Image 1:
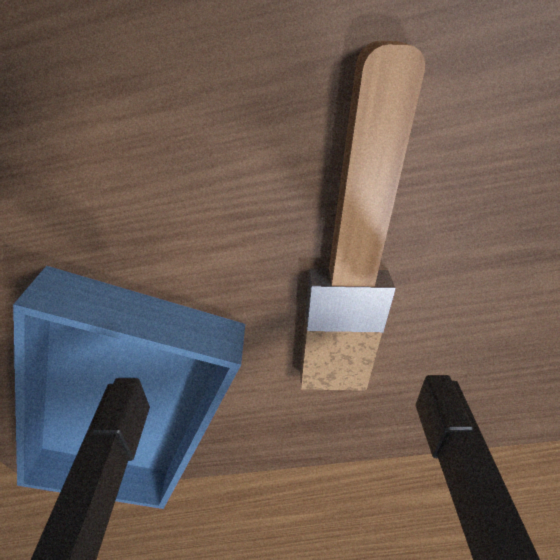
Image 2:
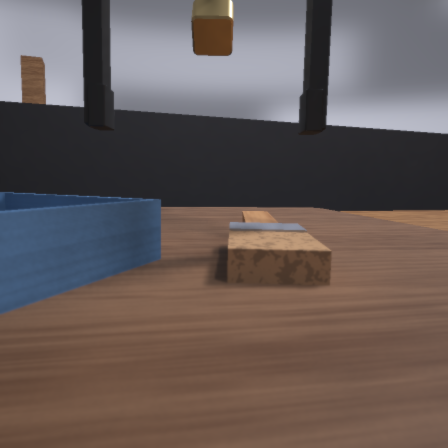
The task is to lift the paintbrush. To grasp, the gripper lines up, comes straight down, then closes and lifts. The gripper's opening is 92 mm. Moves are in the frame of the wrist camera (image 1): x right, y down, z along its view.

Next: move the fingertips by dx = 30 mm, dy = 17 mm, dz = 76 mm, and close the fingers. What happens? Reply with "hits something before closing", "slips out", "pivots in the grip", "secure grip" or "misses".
secure grip

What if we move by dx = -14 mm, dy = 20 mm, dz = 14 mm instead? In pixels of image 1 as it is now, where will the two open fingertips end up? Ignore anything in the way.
(122, 434) and (368, 432)

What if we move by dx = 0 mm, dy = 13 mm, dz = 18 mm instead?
(162, 413) and (402, 412)

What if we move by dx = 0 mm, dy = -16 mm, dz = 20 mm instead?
(164, 336) and (400, 334)

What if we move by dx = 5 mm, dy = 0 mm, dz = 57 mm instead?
(197, 357) and (386, 356)

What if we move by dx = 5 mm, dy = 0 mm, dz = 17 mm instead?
(175, 379) and (417, 377)

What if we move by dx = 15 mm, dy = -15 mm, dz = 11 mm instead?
(196, 342) and (448, 340)

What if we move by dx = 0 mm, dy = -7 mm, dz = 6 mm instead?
(151, 368) and (413, 366)
